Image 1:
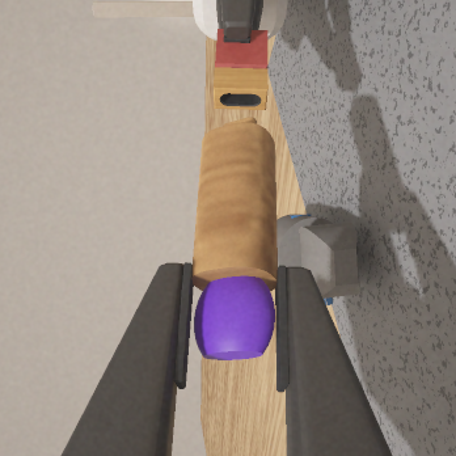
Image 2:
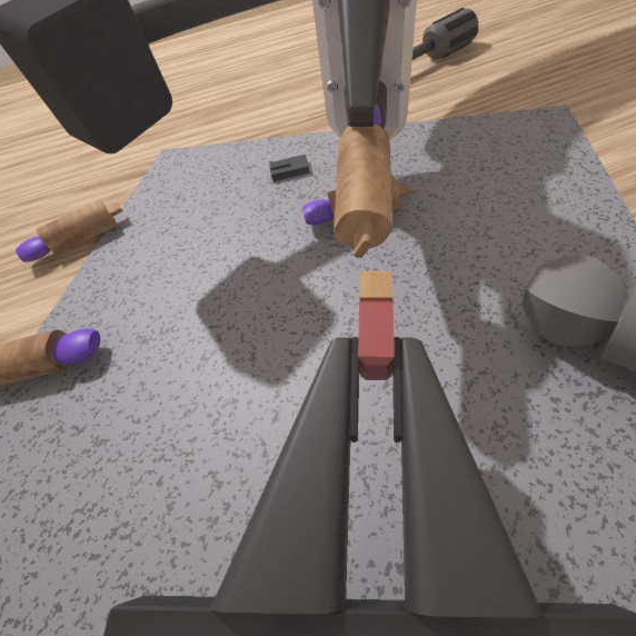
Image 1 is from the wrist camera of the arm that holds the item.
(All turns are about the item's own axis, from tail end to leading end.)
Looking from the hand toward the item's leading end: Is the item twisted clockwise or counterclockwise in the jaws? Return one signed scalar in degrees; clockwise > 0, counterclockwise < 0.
-24.6
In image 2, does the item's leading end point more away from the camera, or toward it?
toward
